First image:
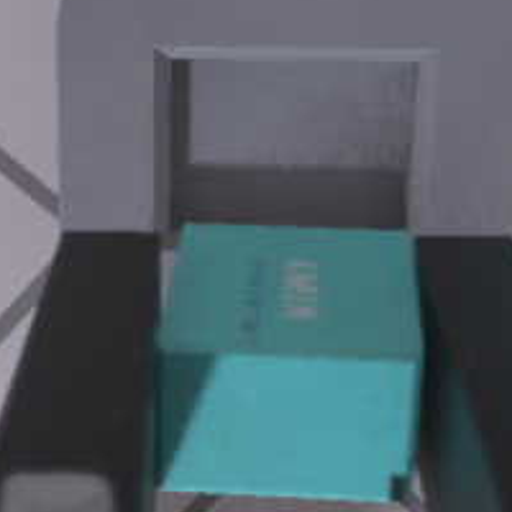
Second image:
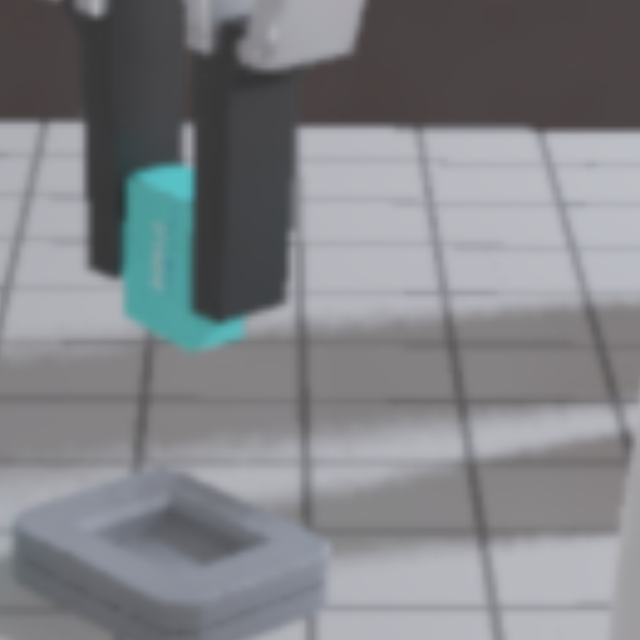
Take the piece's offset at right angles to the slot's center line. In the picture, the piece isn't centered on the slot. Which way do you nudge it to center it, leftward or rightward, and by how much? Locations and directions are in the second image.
Leftward, 2 mm
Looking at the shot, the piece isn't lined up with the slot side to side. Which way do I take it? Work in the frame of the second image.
Left
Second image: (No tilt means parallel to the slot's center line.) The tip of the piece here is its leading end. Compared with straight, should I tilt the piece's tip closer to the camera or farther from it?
Closer to the camera.
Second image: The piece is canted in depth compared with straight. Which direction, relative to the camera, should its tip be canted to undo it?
Toward the camera
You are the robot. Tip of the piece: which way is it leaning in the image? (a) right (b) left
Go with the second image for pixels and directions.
b
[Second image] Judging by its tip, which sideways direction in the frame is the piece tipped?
Left
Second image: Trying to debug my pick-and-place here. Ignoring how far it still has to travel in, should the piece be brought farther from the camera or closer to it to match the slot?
Farther
